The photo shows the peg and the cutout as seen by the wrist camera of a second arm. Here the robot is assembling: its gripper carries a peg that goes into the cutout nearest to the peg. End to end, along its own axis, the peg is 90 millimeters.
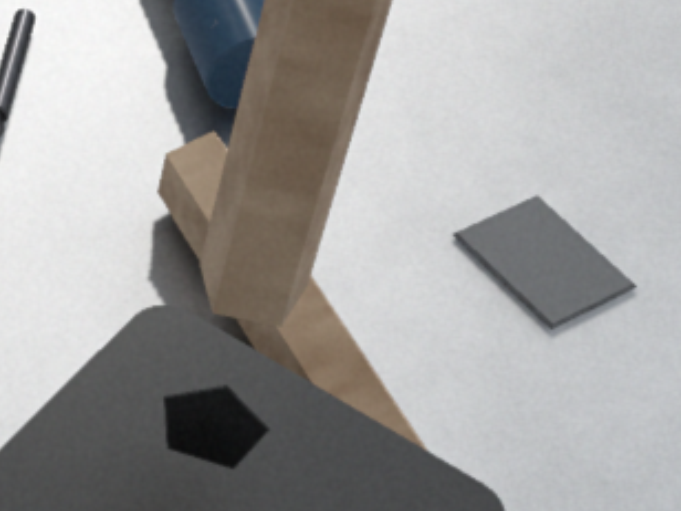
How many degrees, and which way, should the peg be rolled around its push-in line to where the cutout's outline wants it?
8° clockwise.
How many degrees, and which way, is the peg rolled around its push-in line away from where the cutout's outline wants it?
8° counterclockwise.
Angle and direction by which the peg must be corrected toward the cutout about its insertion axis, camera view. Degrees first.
8° clockwise
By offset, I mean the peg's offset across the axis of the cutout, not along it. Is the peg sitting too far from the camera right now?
Yes
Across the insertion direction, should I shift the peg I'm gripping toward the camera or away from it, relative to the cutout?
I should shift it toward the camera.
